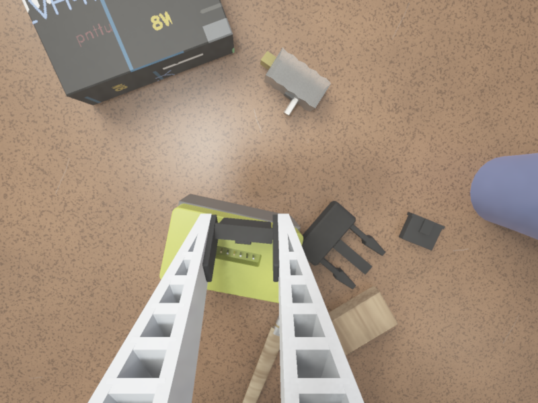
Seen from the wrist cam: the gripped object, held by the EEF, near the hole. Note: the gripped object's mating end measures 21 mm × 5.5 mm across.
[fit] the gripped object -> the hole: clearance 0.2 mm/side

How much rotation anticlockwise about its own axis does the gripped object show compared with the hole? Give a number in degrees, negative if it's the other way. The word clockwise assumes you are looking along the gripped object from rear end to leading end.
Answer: 7.6

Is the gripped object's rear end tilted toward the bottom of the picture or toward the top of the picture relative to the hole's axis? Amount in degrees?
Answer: Up, 1.2°

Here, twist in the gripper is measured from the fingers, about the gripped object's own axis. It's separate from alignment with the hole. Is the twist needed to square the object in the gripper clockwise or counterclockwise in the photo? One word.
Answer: counterclockwise

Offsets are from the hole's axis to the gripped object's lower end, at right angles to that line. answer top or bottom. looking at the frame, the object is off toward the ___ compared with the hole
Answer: top

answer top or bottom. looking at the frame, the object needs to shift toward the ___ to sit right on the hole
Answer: bottom

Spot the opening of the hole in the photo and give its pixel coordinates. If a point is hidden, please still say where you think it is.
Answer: (237, 256)

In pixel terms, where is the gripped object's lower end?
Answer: (246, 225)

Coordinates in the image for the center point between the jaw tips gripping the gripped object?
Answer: (245, 222)

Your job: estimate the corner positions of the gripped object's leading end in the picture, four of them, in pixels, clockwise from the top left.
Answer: (223, 217), (271, 221), (270, 234), (222, 229)

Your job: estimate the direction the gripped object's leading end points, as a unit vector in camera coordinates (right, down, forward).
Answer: [0.00, -0.11, 0.99]

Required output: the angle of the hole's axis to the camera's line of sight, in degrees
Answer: 17.5°

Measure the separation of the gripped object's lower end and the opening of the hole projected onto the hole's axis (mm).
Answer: 3 mm

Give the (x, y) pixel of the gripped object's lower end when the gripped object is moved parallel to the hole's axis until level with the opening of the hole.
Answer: (246, 224)
